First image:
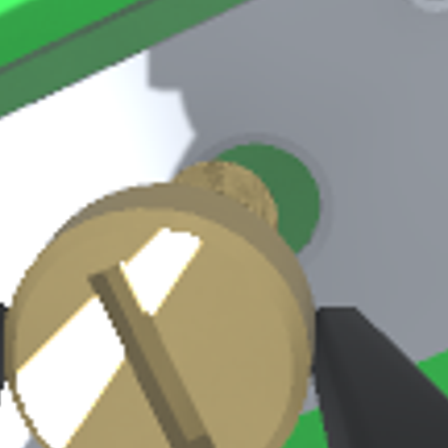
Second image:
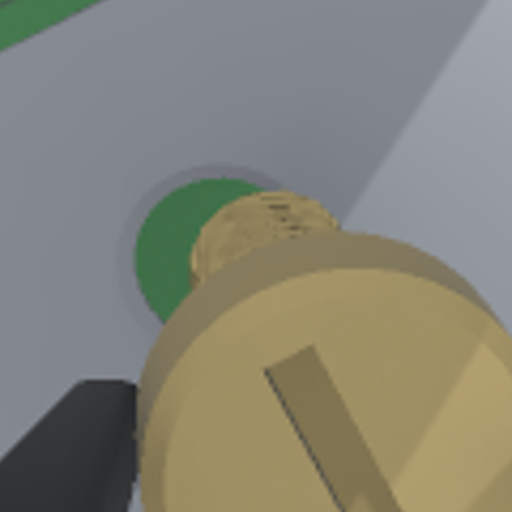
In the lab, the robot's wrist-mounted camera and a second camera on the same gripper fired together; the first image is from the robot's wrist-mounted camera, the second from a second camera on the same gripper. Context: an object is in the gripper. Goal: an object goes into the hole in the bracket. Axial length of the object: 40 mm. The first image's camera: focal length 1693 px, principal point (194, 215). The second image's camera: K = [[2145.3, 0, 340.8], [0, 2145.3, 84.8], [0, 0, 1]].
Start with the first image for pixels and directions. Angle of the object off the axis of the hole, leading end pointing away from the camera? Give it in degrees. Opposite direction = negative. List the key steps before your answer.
Leading end at (217, 218)
30 mm back along its center line: (172, 319)
If it were straight, that would be at (227, 321)
The difference has a component of 7.9 px toward the camera
At about 12.15 px/mm, that's 7.9 / 12.15 = 0.7 mm
Its rear end leans asin(0.7 / 30) = 1° that way, so its leading end points away from the camera
Answer: 1

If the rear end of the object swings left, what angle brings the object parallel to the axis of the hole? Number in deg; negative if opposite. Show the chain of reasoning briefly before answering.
Leading end at (217, 218)
30 mm back along its center line: (172, 319)
If it were straight, that would be at (227, 321)
The difference has a component of 54.8 px left
At about 12.81 px/mm, that's 54.8 / 12.81 = 4.3 mm
Its rear end leans asin(4.3 / 30) = 8° that way, so its leading end points right
Answer: -8

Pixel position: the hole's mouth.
(255, 210)

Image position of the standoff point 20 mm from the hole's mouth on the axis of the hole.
(266, 272)

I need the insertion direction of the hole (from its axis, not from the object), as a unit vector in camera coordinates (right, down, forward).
[-0.01, -0.26, 0.96]

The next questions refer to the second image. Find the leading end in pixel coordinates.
(269, 267)

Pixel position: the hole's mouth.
(220, 265)

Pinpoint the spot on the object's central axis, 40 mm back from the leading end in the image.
(352, 475)

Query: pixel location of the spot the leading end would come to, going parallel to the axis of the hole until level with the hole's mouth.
(270, 260)

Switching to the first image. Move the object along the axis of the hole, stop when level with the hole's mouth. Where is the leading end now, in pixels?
(217, 213)

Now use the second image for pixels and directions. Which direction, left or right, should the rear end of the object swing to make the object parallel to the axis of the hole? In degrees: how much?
left, 8°

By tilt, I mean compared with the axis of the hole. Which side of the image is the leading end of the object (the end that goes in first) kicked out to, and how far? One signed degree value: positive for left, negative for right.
8°
